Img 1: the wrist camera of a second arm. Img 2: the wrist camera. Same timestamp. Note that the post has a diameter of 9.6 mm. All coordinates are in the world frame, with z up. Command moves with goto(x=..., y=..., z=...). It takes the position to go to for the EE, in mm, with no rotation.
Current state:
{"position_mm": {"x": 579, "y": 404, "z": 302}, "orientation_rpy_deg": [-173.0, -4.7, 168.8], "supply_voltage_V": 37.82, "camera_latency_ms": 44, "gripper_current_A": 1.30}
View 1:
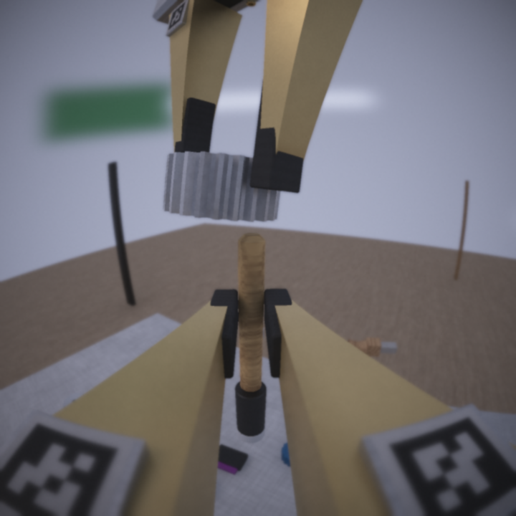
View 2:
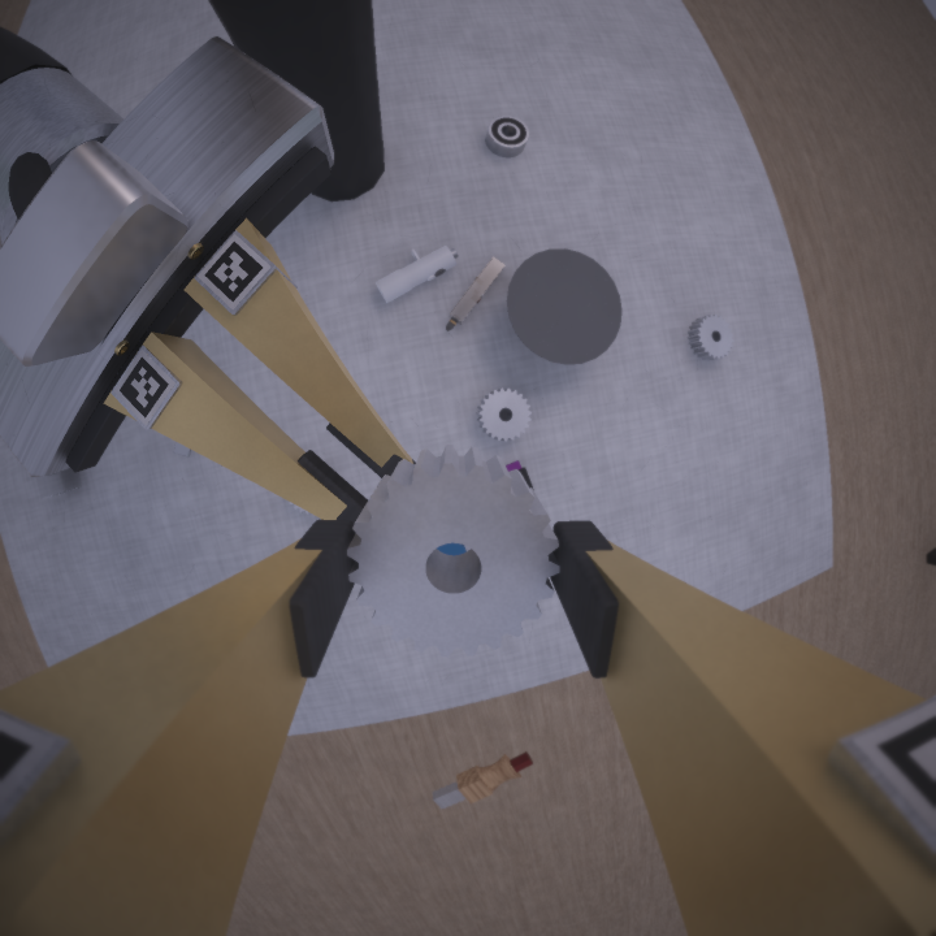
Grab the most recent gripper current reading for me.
1.30 A
